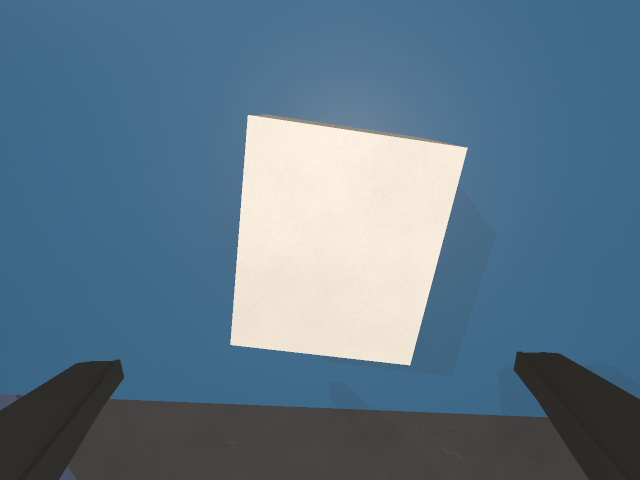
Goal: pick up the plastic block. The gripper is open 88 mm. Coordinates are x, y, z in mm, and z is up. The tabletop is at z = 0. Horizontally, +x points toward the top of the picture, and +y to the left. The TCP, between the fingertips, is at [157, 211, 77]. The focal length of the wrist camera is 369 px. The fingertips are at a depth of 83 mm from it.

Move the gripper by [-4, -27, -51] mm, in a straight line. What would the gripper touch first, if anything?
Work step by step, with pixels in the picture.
Path of the gripper's tip: [319, 364] to [393, 281]
Height above the table: 77 mm to 26 mm
After 39 mm, a finger hits the plastic block at [234, 312].
Answer: The plastic block
